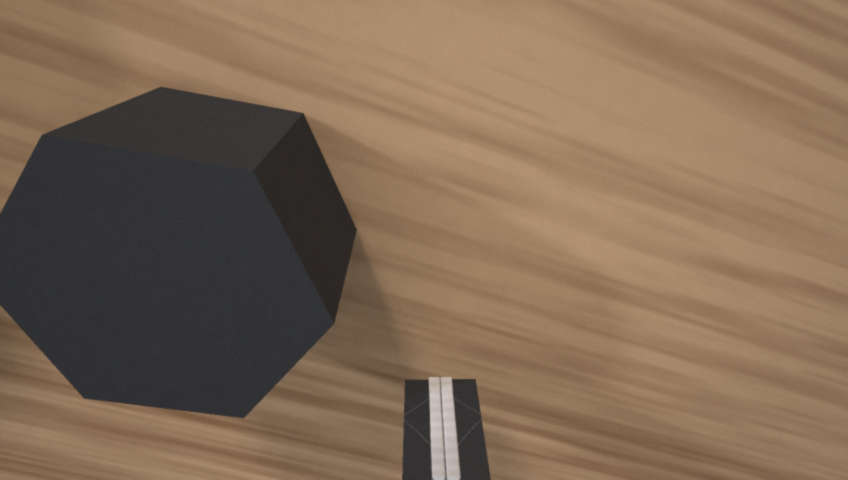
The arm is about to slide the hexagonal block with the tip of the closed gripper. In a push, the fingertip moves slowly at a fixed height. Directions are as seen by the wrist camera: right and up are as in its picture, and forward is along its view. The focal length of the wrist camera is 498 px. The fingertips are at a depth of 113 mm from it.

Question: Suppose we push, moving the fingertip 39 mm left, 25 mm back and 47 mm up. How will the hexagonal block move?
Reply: It slides, and turns counterclockwise by about 45° (seen from above).

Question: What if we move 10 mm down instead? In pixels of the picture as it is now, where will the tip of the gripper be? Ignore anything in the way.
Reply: [439, 442]
